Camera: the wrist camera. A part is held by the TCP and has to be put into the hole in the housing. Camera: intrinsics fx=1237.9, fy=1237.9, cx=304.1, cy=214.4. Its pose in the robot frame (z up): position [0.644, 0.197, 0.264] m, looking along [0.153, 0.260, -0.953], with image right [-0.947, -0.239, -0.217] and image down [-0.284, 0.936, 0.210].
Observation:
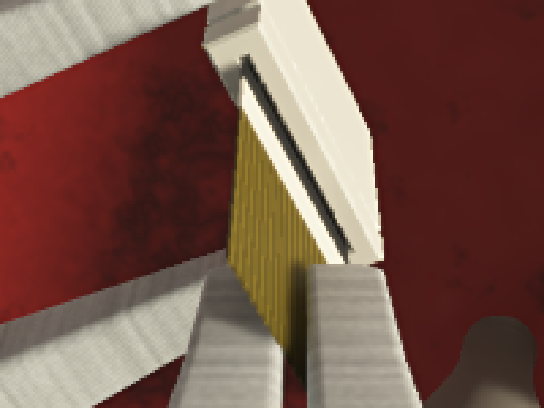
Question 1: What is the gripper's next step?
It's lined up and straight, so push it straight in.

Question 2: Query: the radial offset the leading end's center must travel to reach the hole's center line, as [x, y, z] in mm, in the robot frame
[-0.1, 0.0, 0.0]

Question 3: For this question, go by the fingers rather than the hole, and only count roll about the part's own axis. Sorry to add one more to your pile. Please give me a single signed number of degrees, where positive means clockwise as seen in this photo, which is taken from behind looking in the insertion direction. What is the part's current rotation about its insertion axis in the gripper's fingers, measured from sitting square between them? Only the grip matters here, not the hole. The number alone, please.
-25

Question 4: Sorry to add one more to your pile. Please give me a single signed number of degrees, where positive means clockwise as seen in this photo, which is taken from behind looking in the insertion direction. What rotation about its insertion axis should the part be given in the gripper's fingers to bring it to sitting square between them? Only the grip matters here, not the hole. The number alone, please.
25

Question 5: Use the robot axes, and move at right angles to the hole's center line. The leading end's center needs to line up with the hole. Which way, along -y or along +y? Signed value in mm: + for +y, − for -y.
0
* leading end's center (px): (297, 162)
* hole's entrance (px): (298, 160)
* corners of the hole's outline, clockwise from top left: (239, 61), (248, 57), (350, 250), (343, 253)
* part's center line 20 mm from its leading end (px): (297, 267)

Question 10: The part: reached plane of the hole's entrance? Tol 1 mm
yes
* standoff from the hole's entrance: 0 mm
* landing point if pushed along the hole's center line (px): (297, 160)
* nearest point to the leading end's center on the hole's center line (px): (298, 161)
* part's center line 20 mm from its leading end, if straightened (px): (297, 267)
